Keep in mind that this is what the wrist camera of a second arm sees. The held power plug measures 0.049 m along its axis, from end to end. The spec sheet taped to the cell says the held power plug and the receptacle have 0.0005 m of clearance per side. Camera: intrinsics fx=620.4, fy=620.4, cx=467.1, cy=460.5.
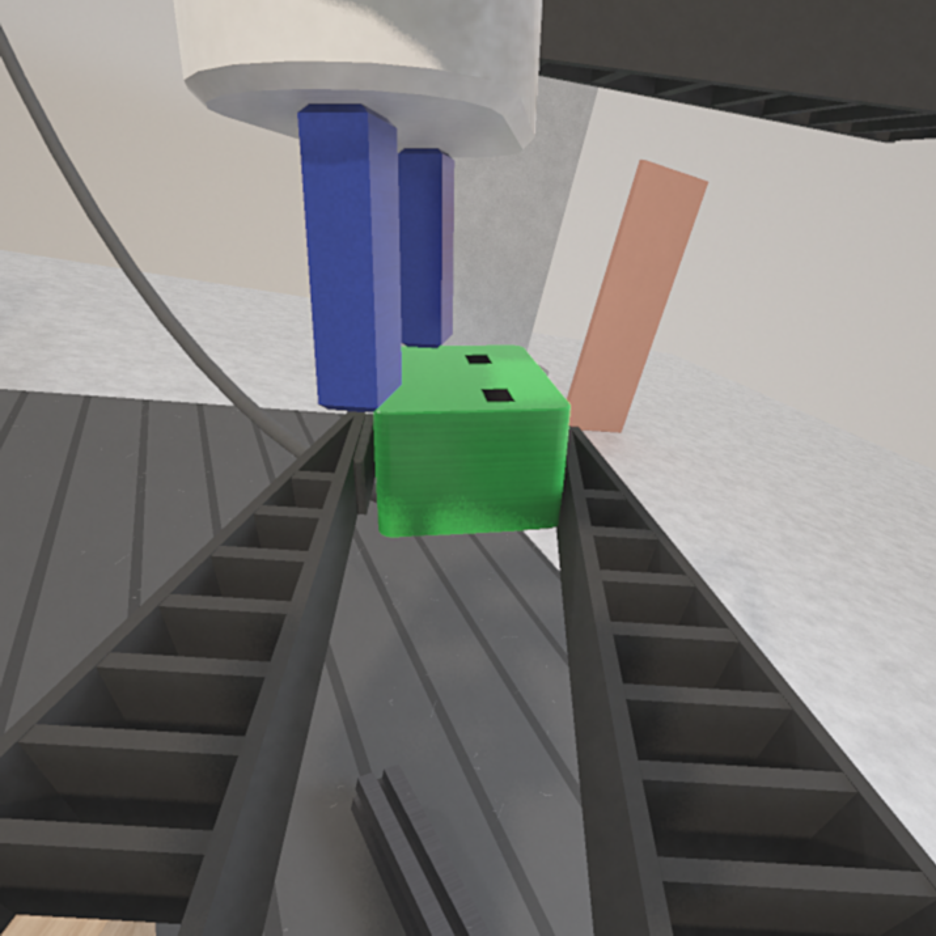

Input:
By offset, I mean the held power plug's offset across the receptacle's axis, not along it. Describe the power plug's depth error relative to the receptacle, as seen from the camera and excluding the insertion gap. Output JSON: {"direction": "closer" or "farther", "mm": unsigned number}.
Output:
{"direction": "closer", "mm": 61}

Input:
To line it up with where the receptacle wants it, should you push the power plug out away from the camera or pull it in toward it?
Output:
Push out

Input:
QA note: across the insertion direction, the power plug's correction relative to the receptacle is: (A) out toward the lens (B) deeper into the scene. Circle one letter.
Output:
B

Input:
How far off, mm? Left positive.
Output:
10 mm

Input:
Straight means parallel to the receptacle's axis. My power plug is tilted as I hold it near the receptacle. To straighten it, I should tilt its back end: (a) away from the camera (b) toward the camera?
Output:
b
